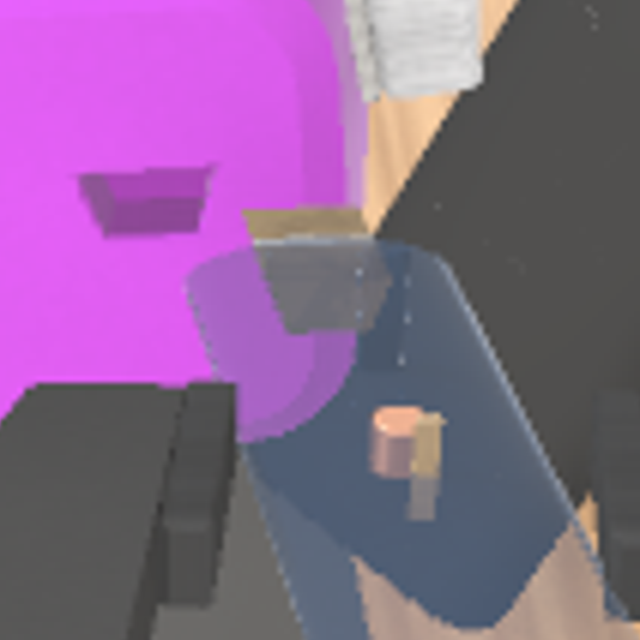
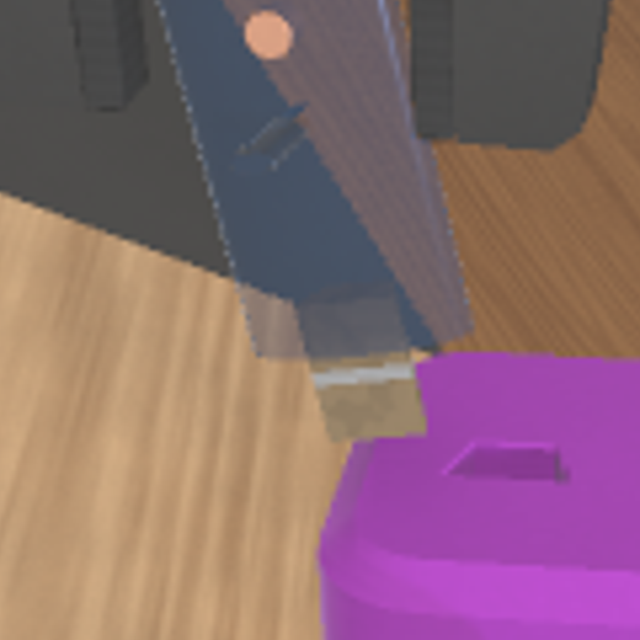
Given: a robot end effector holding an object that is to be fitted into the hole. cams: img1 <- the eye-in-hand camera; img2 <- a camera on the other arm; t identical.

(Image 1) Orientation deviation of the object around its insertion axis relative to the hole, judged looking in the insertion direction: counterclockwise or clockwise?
clockwise
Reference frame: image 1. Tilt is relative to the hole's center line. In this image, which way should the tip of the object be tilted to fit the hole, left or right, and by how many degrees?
Right, 13 degrees
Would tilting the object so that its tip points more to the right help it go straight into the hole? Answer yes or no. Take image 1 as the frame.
yes
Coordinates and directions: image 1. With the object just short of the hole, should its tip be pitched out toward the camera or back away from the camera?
Back away from the camera
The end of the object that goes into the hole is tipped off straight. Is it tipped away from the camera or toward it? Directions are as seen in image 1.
toward
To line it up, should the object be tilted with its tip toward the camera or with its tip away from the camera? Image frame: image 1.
Tilt it 2° with its tip away from the camera.
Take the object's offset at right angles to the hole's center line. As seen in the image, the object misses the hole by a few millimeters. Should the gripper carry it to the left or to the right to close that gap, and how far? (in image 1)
To the left, 7.6 mm
